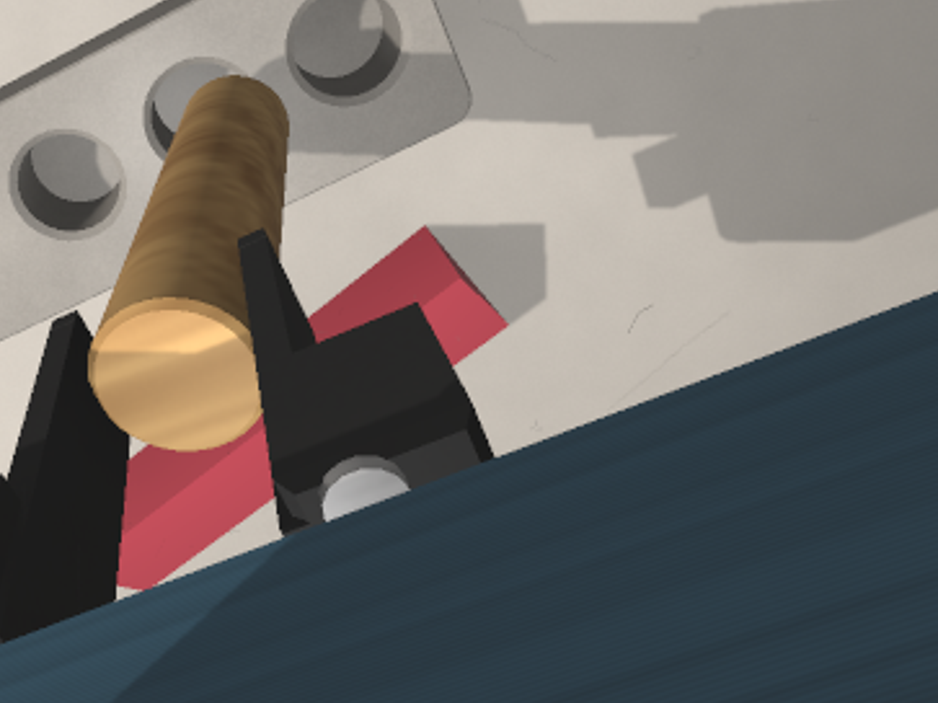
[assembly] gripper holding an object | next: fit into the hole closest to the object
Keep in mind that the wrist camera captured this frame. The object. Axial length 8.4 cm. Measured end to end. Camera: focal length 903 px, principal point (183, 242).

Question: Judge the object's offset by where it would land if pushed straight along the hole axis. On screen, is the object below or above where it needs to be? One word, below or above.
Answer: above

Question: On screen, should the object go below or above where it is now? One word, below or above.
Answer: below

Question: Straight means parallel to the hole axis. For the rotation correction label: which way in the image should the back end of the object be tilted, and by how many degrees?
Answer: Right, 7°

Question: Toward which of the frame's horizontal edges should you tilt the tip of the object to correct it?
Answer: Toward the bottom edge

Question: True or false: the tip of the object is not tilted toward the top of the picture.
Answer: False

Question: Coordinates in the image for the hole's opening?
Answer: (203, 117)

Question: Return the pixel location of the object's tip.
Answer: (236, 125)

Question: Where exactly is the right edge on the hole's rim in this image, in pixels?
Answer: (257, 117)

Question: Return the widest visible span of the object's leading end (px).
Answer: 96 px

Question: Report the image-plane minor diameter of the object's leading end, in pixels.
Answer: 91 px

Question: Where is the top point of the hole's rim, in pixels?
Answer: (204, 64)

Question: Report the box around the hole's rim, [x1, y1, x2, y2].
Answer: [151, 64, 257, 168]

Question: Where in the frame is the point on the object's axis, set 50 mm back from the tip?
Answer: (208, 243)

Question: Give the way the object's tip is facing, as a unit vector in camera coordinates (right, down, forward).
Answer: [0.13, -0.45, 0.88]

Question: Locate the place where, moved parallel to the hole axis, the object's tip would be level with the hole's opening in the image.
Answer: (232, 107)

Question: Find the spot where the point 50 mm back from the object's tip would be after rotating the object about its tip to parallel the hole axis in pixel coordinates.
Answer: (255, 219)
